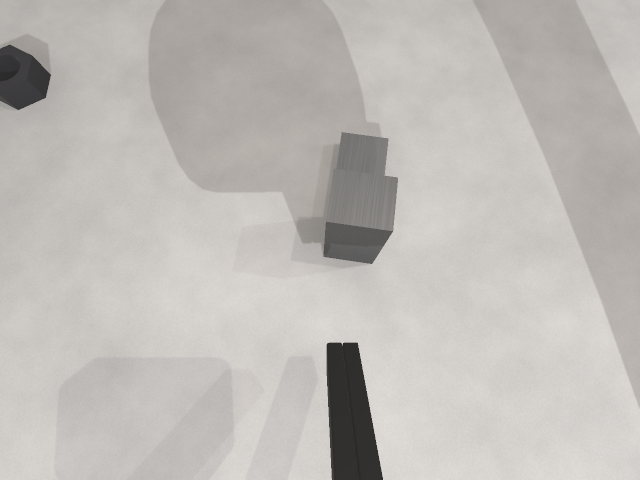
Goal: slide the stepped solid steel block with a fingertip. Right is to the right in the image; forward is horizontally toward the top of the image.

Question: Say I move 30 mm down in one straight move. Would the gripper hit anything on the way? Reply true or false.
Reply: false

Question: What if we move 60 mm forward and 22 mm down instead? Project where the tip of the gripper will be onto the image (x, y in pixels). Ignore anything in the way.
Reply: (336, 231)

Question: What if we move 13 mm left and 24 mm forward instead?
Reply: (309, 298)

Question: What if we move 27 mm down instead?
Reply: (338, 358)

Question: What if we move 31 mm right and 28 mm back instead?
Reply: (427, 439)

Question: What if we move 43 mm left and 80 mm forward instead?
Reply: (243, 174)

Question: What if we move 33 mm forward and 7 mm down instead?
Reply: (339, 280)

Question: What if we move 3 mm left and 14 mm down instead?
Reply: (332, 358)

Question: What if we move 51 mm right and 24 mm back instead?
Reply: (481, 427)
